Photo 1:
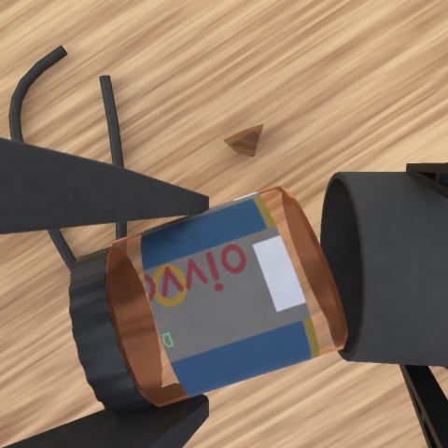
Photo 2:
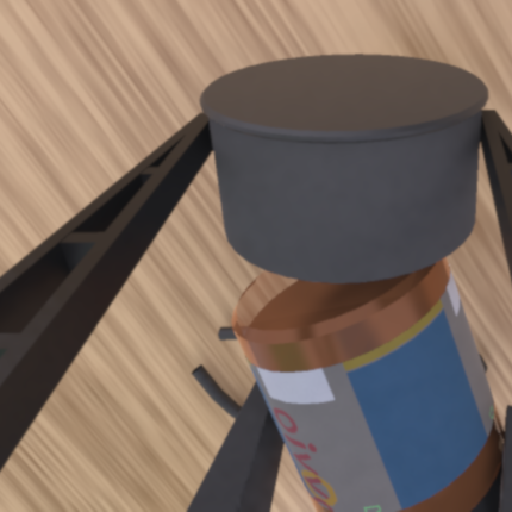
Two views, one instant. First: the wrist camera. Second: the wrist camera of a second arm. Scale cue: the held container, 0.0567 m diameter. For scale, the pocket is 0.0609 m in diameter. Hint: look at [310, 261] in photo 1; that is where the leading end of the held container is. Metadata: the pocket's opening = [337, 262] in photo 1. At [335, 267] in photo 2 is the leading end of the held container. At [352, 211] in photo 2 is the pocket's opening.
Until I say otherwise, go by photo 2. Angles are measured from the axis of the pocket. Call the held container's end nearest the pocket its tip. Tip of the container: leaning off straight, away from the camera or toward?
Away

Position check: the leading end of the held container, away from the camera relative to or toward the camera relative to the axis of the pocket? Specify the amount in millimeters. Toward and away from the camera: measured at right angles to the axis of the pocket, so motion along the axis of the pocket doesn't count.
9 mm toward

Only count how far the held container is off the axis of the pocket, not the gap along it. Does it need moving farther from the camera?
Yes.

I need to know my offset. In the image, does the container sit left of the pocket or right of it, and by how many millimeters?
Left of it, 5 mm

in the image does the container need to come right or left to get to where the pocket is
right
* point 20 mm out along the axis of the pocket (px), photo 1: [281, 260]
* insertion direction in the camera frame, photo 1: [0.99, 0.00, -0.13]
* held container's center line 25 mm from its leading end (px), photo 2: [366, 348]
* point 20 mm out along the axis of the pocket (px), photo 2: [355, 274]
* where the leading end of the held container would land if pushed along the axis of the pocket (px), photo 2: [333, 230]
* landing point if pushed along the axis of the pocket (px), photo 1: [344, 262]
